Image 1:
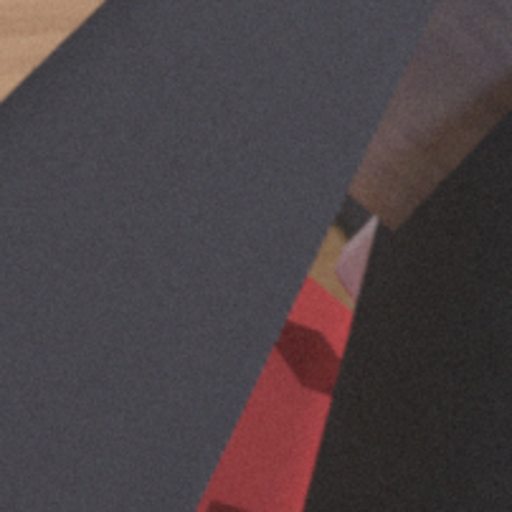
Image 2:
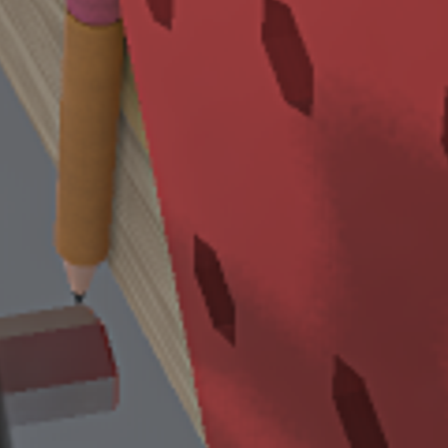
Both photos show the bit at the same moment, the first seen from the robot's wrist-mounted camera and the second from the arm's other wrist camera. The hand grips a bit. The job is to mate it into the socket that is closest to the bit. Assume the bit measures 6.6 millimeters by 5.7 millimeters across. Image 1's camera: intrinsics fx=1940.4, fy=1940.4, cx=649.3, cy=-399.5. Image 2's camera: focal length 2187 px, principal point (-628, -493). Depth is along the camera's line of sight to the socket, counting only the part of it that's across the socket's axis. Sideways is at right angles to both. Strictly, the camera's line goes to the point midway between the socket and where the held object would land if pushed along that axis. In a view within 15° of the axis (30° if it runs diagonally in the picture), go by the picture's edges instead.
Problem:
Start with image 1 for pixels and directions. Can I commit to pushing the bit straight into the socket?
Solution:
No. Shift the bit 0.7 mm right and 3.6 mm away from the camera. Then push it straight in.
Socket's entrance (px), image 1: (312, 358)
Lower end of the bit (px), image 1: (364, 288)
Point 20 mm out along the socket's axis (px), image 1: (488, 174)
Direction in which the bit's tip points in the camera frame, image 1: [-0.68, 0.72, 0.11]
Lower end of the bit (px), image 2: (105, 355)
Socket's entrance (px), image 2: (214, 289)
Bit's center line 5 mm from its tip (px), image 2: (28, 367)
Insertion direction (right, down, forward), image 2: [0.98, -0.19, -0.01]
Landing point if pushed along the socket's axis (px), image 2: (238, 330)
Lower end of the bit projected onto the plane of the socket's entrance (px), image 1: (286, 370)
